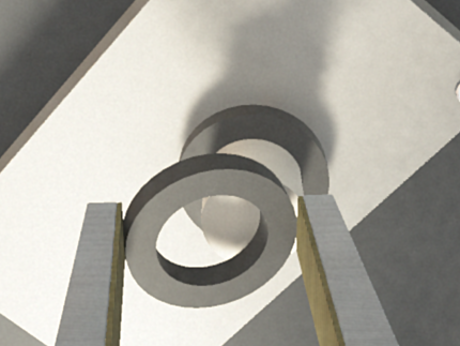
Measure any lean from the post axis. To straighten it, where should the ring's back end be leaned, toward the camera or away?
It should be leaned toward the camera.

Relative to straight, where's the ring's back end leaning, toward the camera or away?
It's leaning away from the camera.

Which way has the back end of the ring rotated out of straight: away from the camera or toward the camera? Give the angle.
Away from the camera, 7.2°

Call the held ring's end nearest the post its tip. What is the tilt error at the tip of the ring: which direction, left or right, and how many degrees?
Left, 15.2°

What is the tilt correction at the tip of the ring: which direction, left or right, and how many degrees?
Right, 15.2°

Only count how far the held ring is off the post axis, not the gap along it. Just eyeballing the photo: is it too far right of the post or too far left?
It's too far left.

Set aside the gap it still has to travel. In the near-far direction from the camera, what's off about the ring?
It's too near the camera.
